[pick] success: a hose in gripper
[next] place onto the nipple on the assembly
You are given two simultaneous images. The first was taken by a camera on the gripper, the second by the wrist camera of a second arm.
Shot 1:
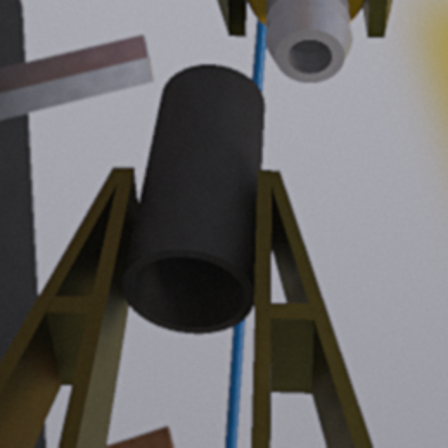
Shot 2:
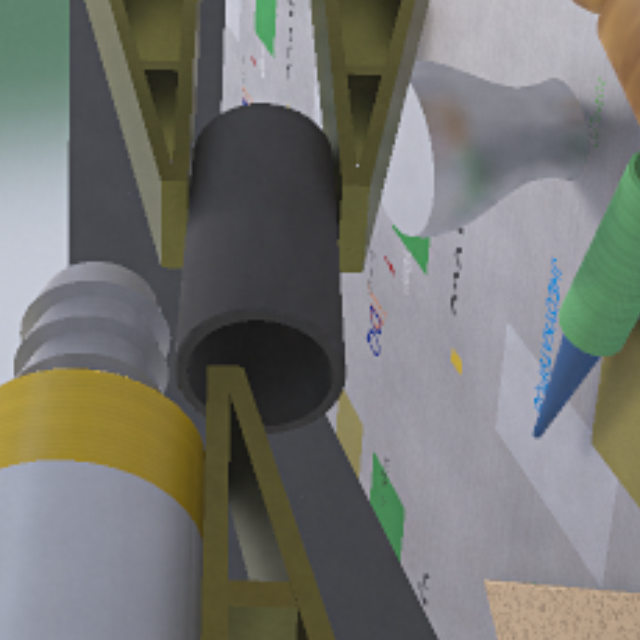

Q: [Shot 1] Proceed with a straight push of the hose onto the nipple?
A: Not yet. Move the hose 16.1 mm right and 10.2 mm closer to the camera. Then guide it straight on.
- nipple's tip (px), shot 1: [309, 56]
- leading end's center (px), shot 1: [213, 102]
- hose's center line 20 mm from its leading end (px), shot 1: [199, 205]
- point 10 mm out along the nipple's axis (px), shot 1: [312, 102]
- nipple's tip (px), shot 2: [99, 304]
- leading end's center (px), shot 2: [259, 374]
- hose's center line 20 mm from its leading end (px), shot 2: [261, 235]
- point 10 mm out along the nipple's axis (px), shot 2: [108, 231]
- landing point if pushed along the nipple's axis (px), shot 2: [259, 378]
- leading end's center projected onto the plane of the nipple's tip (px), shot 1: [213, 100]
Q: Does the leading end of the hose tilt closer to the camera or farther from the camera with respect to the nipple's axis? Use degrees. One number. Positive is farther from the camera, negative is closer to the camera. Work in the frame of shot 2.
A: -1
